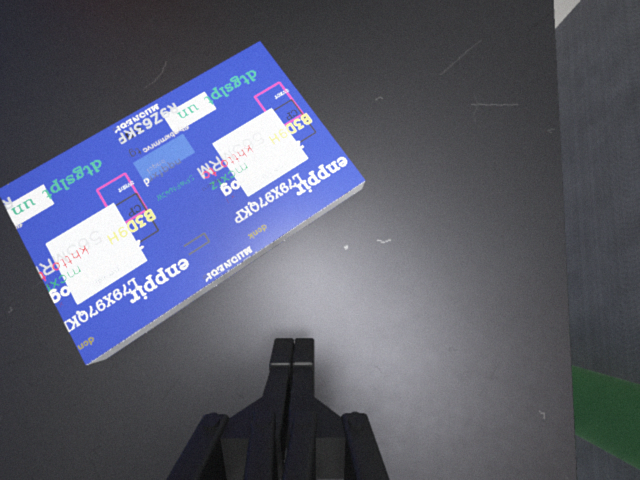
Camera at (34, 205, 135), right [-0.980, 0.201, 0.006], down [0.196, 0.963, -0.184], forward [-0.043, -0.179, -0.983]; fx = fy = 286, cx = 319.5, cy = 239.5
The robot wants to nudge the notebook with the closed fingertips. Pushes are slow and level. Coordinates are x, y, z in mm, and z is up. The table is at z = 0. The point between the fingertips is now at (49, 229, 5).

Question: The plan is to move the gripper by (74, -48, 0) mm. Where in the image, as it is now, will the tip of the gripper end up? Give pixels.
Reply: (111, 281)

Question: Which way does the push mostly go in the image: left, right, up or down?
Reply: left

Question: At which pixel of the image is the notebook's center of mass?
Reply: (188, 189)

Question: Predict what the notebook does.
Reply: It slides, and turns clockwise by about 25° (seen from above).
